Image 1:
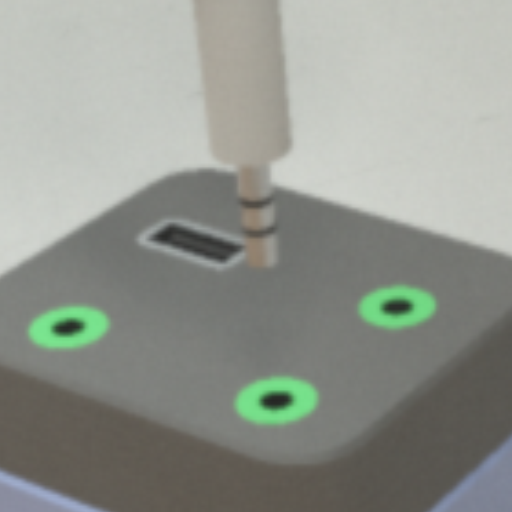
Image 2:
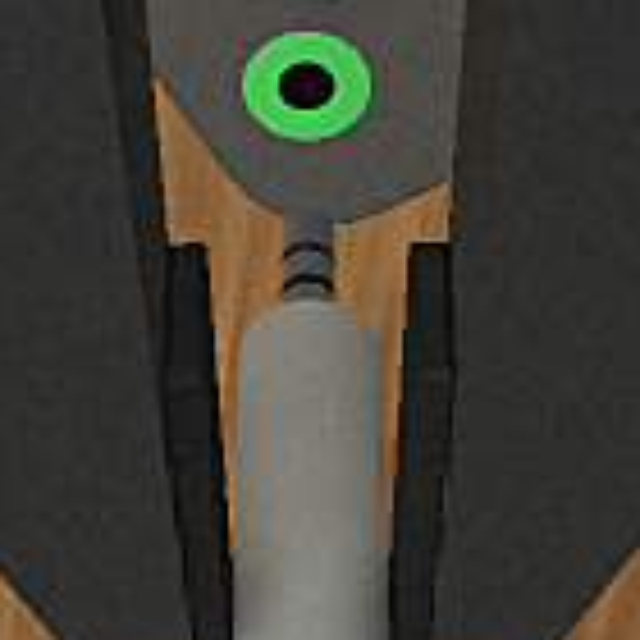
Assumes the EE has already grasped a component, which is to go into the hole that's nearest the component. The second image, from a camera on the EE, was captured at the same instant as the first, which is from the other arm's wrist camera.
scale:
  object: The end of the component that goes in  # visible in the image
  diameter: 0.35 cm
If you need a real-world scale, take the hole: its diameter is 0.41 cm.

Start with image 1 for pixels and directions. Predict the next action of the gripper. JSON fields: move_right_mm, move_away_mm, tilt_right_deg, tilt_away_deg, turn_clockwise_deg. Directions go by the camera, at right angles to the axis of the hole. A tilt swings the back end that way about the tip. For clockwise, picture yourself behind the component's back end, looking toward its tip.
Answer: {"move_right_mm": 0.0, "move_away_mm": 0.0, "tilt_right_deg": 0, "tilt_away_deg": 0, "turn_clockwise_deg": 0}
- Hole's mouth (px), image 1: (276, 400)
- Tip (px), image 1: (262, 263)
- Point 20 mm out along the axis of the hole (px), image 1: (260, 245)
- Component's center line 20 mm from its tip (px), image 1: (245, 95)
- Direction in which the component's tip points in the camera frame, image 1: [0.00, 0.85, 0.53]
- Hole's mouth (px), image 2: (306, 85)
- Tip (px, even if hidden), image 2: (307, 226)
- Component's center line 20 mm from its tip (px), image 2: (309, 417)
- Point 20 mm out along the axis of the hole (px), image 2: (308, 246)
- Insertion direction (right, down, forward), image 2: [0.00, -0.73, 0.69]
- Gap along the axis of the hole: 18 mm
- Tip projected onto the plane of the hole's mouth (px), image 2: (306, 85)
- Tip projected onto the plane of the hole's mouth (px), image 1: (276, 400)
